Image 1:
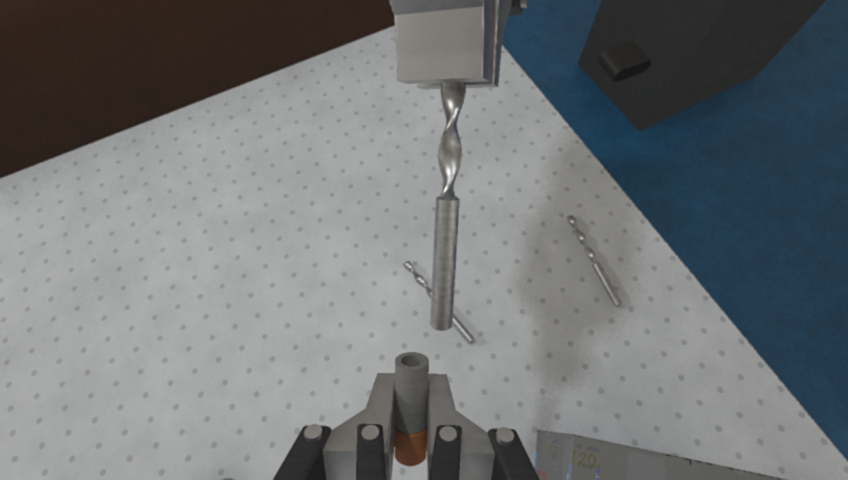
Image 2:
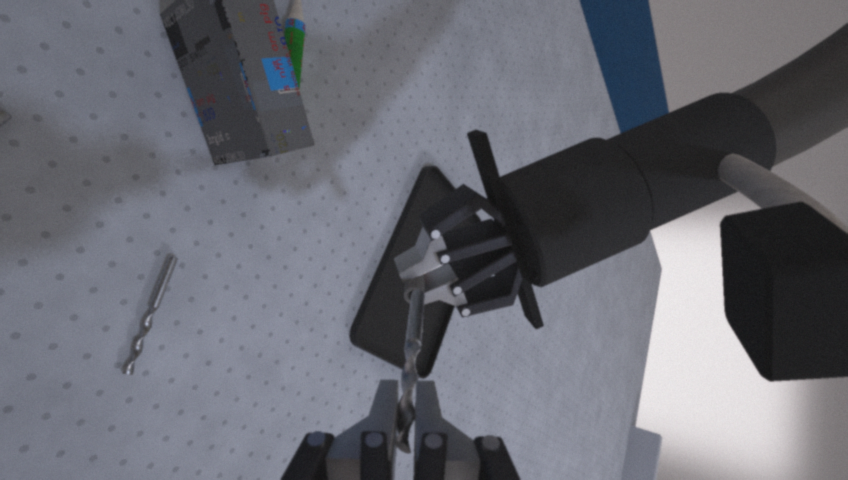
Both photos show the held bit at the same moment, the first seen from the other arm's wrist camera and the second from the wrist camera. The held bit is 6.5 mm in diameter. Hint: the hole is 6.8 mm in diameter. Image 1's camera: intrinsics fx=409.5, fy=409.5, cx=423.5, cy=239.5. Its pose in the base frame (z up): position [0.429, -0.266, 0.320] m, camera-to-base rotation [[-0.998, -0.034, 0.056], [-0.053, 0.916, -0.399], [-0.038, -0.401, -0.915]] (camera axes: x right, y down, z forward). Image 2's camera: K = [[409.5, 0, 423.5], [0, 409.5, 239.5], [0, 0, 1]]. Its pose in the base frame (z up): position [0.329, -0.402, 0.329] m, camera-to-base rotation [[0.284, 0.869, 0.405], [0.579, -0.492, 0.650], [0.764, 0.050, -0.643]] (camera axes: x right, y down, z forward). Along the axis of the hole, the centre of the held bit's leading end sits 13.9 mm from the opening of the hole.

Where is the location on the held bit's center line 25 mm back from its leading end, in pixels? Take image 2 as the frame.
[414, 326]
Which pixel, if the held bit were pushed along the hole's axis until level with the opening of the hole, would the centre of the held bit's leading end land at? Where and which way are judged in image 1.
[439, 370]
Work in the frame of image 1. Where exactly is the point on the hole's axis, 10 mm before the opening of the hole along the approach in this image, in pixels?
[412, 330]
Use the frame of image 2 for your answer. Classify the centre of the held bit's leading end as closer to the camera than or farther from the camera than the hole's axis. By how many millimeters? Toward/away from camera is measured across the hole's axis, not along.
9.8 mm closer
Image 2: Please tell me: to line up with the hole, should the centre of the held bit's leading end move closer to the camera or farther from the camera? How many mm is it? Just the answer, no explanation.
9.8 mm farther
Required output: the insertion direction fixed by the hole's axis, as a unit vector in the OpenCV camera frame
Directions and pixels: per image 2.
[0.00, -0.42, 0.91]
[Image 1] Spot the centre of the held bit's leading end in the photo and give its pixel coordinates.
[441, 327]
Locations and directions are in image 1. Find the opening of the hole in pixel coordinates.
[411, 360]
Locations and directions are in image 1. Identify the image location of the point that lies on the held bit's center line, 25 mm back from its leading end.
[445, 241]
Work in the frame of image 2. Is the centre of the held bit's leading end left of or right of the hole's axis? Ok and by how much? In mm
2.0 mm right
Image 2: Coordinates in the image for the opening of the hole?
[414, 296]
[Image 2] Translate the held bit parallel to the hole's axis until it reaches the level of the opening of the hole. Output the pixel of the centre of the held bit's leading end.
[418, 279]
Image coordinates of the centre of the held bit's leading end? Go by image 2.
[418, 294]
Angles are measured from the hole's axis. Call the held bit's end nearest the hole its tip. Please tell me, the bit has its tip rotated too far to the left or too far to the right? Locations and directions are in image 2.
Too far to the right.
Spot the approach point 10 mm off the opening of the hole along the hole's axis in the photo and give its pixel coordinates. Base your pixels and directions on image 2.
[413, 307]
